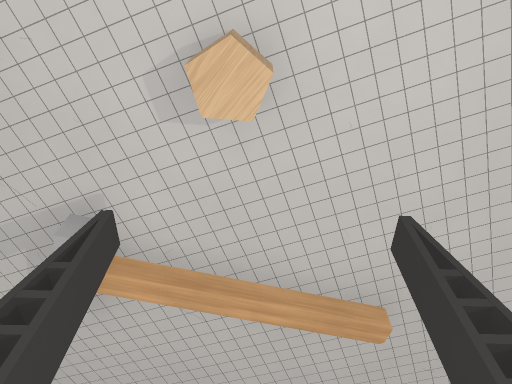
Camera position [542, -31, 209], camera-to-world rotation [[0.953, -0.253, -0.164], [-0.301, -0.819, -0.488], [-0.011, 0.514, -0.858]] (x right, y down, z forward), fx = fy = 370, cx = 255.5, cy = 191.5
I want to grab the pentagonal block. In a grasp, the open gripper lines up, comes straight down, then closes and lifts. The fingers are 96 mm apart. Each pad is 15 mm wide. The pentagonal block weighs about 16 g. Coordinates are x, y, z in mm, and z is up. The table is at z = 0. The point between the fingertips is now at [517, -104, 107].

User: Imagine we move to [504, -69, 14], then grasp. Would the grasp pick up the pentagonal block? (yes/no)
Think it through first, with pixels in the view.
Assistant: Open fingertips: [121, 74] and [306, 78]
Their height above the table: 14 mm
Way in: clear.
The fingers overlap it by 6 mm from their tips.
Width at the pads: 44 mm
Once gripped, the pads press on it head-on.
Weight: about 16 g
Center of mass: [230, 79], 3 mm horizontally from the middle of where it's gripped
The pads can hold that.
Answer: yes

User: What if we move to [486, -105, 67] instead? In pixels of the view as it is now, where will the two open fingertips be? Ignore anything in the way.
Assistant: [84, 192] and [297, 196]

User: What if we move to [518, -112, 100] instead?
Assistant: [134, 233] and [393, 237]

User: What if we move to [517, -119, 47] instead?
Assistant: [170, 179] and [361, 183]

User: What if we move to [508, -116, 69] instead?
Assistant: [139, 202] and [351, 206]

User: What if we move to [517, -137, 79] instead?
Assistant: [172, 247] and [384, 252]

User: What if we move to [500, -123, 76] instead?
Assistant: [125, 229] and [338, 233]

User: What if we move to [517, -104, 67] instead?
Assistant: [147, 173] and [366, 177]

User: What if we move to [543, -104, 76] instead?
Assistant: [198, 167] and [435, 171]
